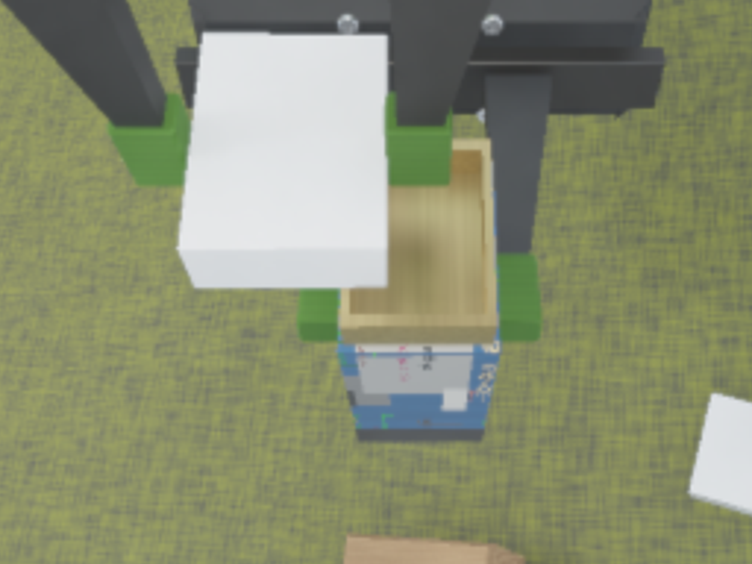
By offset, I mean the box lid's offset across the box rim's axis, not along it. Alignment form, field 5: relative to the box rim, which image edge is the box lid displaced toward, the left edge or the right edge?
Left edge

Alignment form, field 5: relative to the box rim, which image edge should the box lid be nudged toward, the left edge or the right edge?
Right edge

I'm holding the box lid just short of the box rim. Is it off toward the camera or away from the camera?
It's off away from the camera.
